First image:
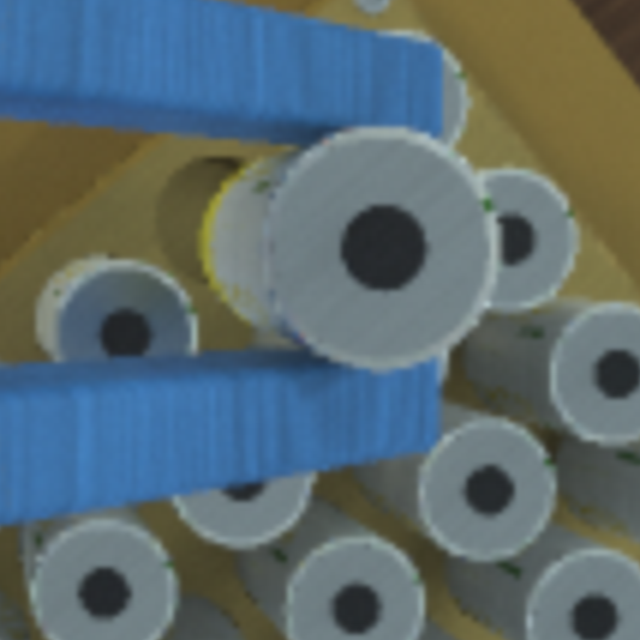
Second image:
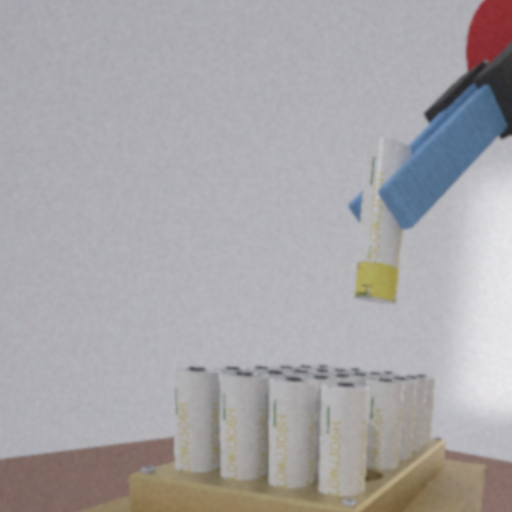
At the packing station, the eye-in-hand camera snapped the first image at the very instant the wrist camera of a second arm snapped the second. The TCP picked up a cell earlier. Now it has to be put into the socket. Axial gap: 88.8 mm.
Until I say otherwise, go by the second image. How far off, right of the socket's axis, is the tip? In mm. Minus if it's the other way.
2

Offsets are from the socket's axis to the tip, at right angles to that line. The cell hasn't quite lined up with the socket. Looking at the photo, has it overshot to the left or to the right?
It has overshot to the right.

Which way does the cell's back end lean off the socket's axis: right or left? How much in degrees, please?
right, 2 degrees

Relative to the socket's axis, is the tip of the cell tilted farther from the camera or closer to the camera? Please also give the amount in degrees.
closer, 2 degrees

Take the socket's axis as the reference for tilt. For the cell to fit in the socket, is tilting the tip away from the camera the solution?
Yes

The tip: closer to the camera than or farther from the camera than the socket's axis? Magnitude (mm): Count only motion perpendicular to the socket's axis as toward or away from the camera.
farther, 5 mm

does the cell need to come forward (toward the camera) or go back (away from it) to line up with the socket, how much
forward, 5 mm
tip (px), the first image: [285, 243]
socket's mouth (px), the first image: [218, 220]
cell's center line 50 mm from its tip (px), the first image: [347, 246]
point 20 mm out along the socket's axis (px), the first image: [235, 218]
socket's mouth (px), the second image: [363, 475]
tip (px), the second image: [375, 300]
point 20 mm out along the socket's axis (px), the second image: [365, 437]
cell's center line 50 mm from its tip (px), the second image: [385, 193]
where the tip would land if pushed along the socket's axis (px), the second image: [366, 472]
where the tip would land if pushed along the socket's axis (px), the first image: [196, 242]

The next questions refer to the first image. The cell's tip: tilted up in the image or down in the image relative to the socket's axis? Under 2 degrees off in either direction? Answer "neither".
neither
